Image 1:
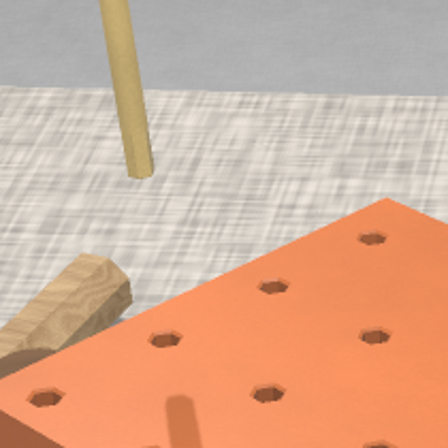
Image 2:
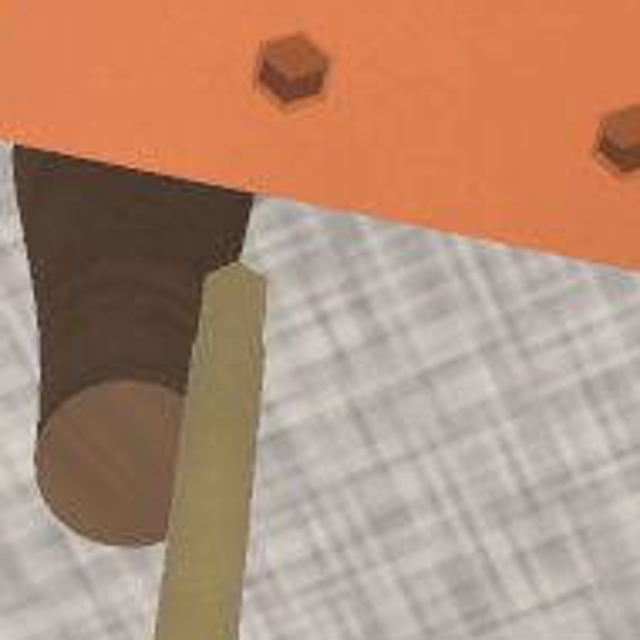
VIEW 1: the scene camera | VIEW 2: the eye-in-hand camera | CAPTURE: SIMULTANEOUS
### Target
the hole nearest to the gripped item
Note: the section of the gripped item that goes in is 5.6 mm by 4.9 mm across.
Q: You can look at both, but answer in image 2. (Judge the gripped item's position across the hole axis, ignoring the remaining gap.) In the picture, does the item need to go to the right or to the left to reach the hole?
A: It needs to go to the right.
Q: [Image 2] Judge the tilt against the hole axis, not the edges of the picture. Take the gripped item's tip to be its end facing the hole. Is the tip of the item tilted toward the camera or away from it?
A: toward
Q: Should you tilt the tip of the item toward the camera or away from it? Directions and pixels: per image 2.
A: away
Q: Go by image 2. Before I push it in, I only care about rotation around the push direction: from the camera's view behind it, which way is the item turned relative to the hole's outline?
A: Counterclockwise
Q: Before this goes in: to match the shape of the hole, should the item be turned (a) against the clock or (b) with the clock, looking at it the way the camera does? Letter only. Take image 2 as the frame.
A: b
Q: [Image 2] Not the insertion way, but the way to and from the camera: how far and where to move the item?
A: 5.7 mm closer to the camera
